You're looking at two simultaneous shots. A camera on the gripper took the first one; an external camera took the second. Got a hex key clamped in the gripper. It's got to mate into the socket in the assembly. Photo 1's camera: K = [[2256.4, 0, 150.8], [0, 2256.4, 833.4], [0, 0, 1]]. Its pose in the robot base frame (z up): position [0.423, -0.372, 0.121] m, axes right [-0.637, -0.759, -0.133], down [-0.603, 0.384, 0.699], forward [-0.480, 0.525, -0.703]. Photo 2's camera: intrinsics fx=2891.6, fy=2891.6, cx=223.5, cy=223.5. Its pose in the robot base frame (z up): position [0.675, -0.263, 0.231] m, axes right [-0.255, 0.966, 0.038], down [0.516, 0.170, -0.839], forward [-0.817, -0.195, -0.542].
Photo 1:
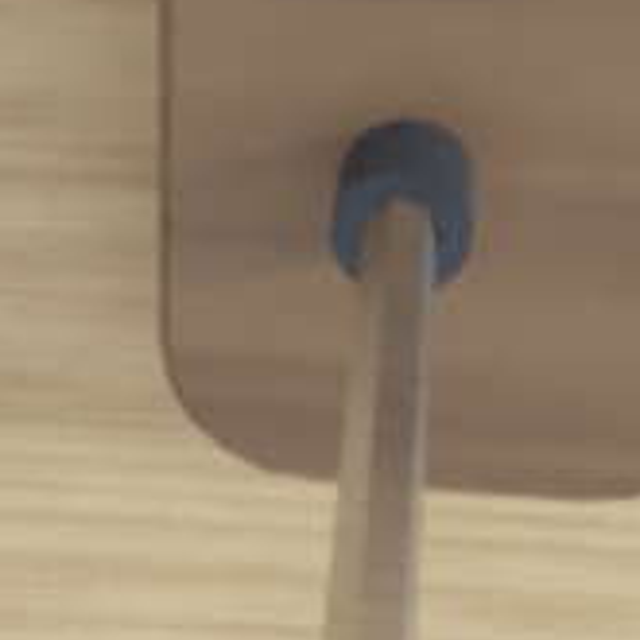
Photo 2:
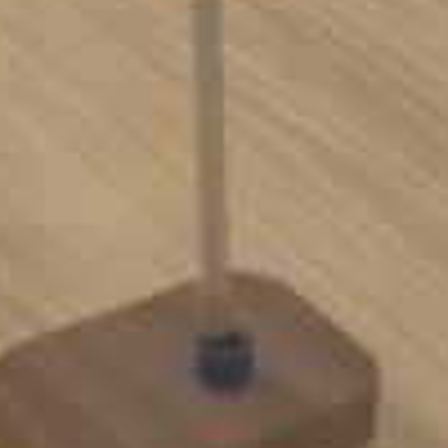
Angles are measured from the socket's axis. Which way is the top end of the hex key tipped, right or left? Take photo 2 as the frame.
It's tipped left.
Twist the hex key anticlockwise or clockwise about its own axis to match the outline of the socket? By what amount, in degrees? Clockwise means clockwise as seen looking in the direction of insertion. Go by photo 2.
13° anticlockwise
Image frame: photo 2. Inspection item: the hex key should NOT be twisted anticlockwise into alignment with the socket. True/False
False
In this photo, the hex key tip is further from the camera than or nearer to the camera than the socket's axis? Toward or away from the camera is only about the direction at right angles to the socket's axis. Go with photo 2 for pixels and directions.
Nearer
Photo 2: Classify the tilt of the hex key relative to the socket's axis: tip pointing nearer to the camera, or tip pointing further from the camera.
Further
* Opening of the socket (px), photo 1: [400, 235]
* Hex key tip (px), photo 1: [400, 228]
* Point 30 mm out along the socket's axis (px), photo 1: [361, 601]
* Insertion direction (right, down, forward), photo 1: [0.13, -0.70, 0.70]
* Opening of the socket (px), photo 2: [226, 341]
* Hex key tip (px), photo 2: [216, 332]
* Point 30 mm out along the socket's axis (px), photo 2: [235, 142]
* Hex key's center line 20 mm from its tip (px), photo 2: [212, 202]
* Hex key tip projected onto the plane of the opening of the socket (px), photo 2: [216, 345]
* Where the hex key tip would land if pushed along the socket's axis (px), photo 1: [402, 207]
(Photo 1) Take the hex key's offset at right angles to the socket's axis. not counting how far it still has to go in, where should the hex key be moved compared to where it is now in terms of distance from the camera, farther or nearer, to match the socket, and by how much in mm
farther, 1.6 mm
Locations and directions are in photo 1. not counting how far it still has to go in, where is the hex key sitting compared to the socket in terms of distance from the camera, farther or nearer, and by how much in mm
nearer, 1.6 mm
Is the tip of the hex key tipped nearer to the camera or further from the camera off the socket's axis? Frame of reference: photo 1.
Further
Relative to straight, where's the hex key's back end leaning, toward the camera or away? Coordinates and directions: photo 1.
It's leaning toward the camera.
